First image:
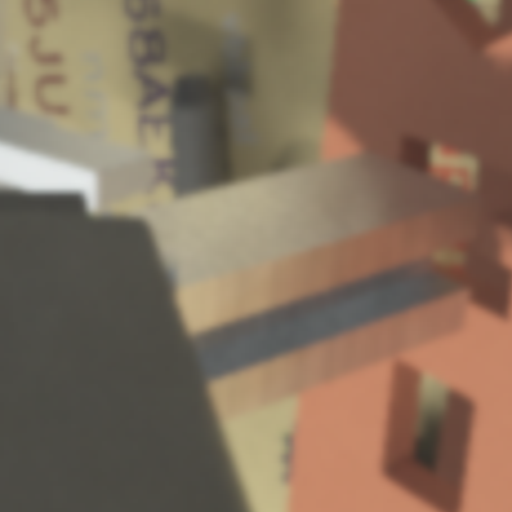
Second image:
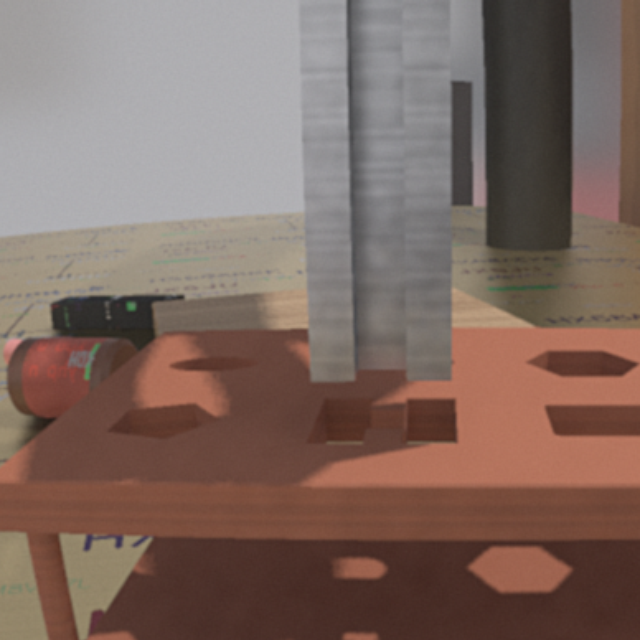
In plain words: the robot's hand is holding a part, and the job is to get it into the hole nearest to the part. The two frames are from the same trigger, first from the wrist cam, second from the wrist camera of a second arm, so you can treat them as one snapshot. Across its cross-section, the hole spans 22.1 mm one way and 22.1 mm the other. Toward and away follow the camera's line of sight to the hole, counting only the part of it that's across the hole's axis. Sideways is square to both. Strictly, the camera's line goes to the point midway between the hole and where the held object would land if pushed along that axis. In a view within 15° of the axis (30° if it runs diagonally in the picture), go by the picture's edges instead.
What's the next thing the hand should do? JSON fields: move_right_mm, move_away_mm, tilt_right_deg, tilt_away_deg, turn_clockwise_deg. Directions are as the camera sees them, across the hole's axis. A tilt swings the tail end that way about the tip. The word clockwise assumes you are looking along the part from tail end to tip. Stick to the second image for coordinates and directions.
{"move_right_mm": 0.0, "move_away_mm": -0.2, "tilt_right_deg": 0, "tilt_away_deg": 0, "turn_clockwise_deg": 0}
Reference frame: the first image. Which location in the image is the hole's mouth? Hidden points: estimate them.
[453, 224]
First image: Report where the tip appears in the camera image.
[414, 237]
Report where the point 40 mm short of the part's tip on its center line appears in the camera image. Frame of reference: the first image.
[206, 303]
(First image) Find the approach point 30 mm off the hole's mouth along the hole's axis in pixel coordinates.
[310, 269]
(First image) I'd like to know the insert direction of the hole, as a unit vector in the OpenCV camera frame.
[0.83, -0.12, 0.55]
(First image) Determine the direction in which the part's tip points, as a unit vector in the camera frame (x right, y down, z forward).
[0.83, -0.12, 0.55]
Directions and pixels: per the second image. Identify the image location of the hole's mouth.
[386, 419]
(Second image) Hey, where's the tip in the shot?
[385, 363]
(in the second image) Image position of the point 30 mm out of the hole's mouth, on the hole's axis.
[382, 227]
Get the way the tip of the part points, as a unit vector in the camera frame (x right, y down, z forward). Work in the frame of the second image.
[0.01, 0.94, 0.34]
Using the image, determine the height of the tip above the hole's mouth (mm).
9.0 mm
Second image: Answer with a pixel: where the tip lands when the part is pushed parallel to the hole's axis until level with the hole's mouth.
[386, 418]
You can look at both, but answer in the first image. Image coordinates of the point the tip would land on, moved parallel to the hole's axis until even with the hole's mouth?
[454, 224]
